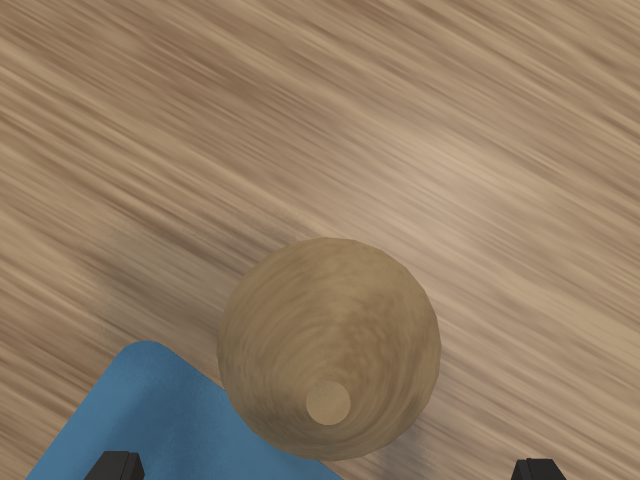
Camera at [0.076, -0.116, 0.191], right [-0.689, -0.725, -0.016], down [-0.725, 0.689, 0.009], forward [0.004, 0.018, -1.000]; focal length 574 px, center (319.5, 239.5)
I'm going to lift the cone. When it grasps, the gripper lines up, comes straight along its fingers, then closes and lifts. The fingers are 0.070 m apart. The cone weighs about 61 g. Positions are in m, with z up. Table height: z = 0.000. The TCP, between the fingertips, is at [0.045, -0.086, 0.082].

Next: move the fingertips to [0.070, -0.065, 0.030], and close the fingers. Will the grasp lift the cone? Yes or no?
No
